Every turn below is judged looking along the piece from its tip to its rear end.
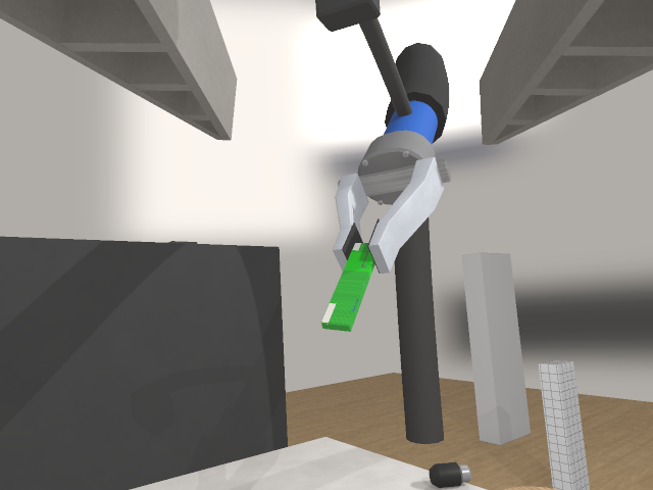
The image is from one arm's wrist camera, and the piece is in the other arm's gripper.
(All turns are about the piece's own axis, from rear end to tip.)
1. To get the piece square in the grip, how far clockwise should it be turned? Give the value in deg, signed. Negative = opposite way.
-11.0
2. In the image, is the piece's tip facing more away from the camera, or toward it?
Toward
